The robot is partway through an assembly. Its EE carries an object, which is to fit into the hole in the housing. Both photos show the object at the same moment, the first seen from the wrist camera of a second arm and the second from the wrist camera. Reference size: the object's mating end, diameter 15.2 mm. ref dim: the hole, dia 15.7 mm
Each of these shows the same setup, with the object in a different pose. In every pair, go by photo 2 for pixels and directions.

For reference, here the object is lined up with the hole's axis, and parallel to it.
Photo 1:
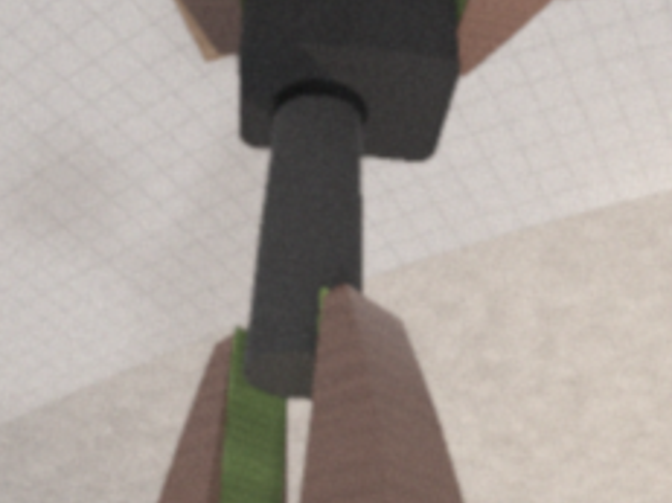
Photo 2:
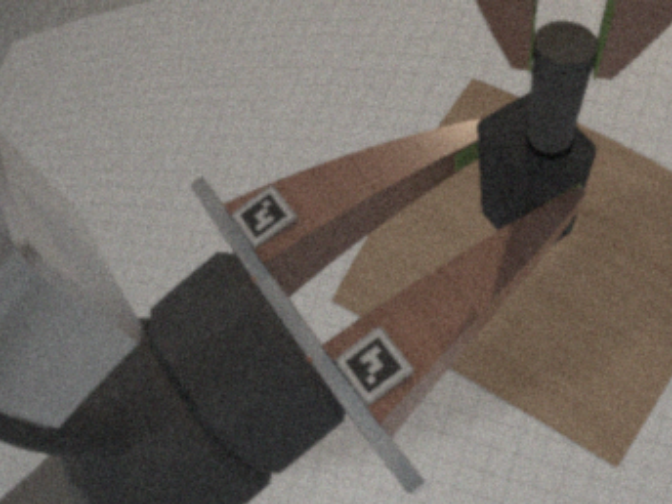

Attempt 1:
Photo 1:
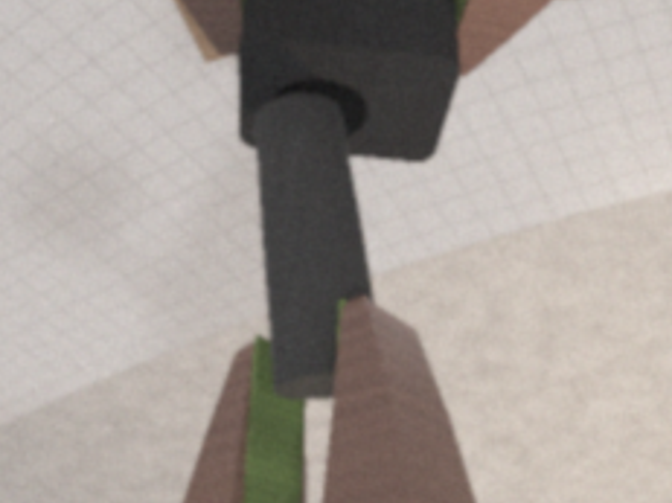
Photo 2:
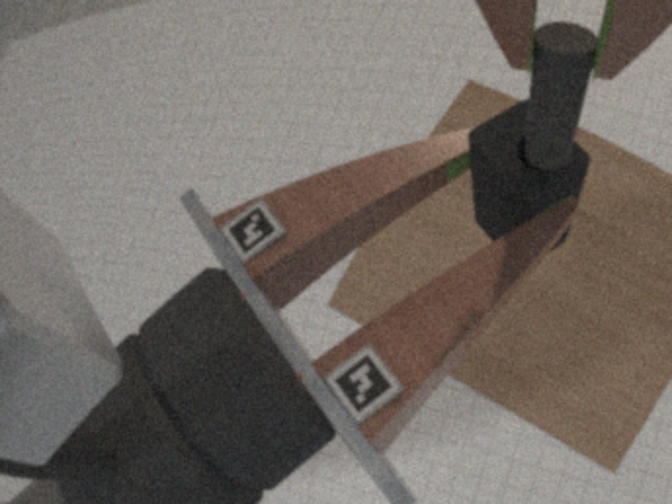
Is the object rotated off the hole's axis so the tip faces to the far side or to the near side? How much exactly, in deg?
Near side, 13 degrees
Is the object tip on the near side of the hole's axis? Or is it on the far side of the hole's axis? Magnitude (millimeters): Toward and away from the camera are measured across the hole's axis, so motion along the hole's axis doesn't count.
Near side, 3 mm
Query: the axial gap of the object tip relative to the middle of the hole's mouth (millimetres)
2 mm

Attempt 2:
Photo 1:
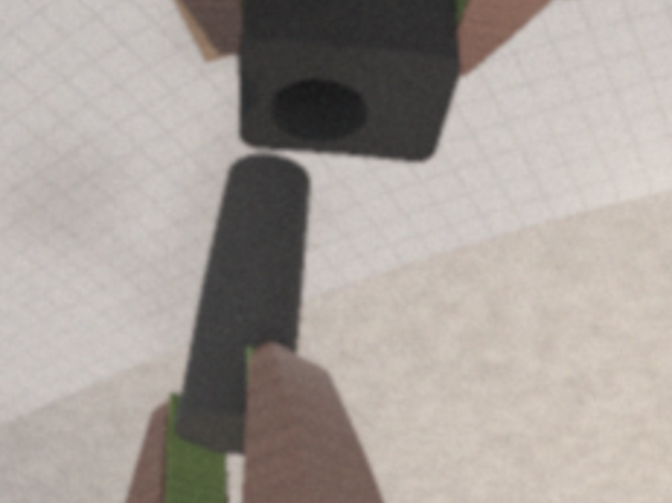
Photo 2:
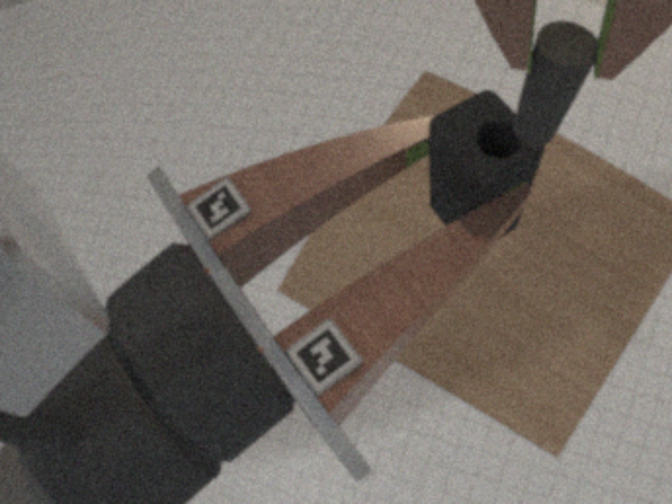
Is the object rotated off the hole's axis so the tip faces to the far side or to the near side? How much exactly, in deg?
Far side, 2 degrees
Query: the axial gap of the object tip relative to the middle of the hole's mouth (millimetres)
9 mm

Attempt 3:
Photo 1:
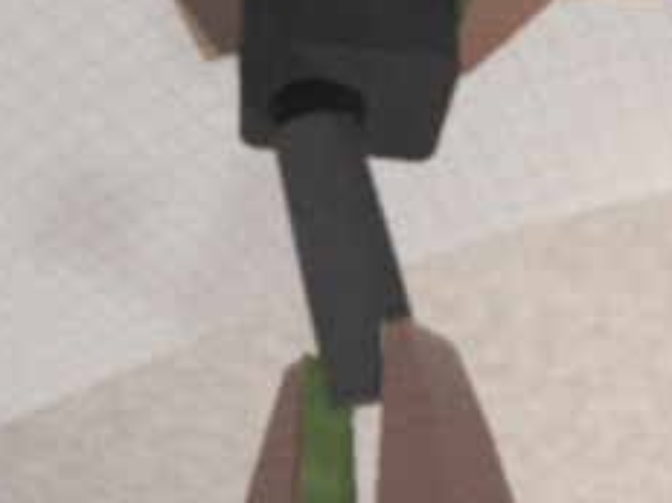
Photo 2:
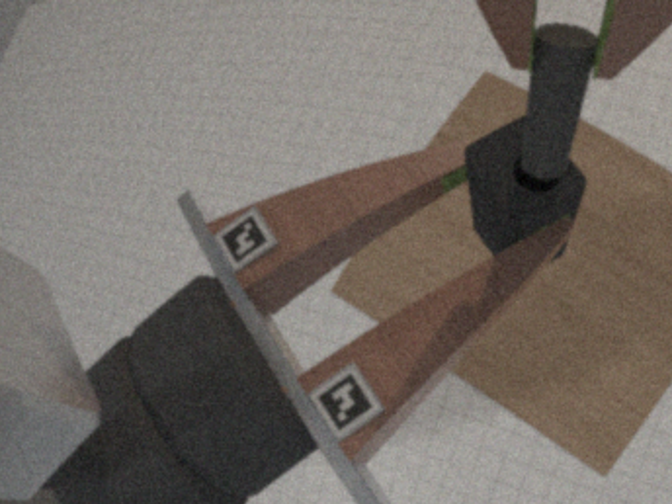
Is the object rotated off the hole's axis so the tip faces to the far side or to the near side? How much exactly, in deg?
Near side, 23 degrees
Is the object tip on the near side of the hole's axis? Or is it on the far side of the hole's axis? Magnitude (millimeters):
Far side, 1 mm
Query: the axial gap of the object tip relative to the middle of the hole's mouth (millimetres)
3 mm
